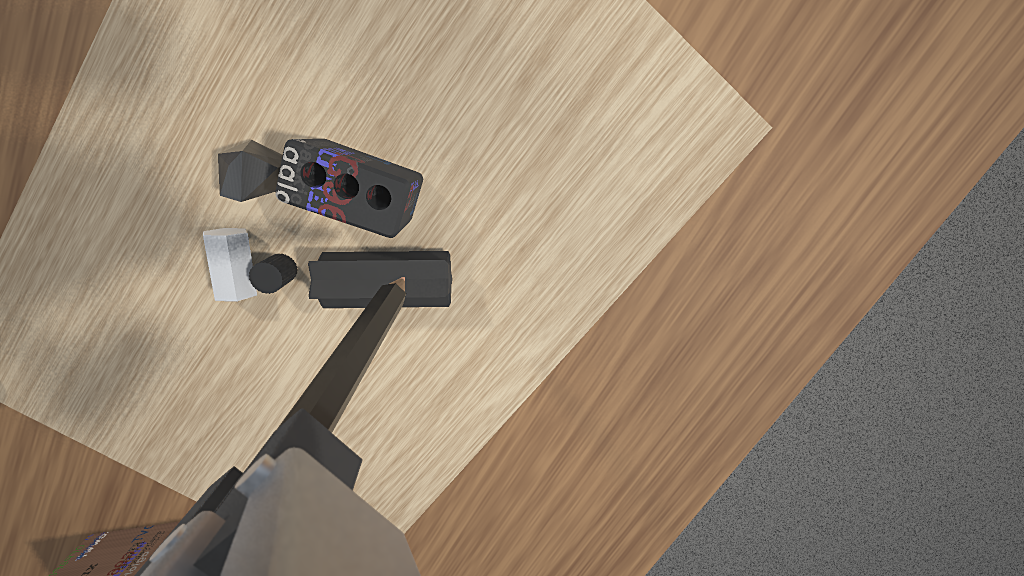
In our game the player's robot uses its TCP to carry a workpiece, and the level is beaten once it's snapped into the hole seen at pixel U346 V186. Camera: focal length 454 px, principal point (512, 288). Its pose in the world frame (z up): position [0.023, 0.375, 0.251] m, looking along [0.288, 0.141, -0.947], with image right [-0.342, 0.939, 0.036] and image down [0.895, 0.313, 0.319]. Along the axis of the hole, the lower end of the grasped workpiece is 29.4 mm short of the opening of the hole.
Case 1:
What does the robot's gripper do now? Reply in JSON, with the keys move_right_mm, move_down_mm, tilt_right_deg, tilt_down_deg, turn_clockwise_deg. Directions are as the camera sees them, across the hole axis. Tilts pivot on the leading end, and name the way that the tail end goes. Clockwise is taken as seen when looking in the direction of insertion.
{"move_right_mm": -28.4, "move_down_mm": -34.2, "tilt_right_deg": 2, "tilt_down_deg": -4, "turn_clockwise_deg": 0}
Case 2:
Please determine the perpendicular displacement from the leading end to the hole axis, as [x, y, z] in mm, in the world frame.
[-22.4, -38.4, 0.0]
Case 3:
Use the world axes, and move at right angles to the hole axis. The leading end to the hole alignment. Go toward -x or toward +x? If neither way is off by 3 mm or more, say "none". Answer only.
-x
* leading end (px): (403, 278)
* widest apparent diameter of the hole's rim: 27 px
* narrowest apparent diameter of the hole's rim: 24 px
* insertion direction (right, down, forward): [-0.04, -0.32, 0.95]
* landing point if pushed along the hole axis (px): (415, 259)
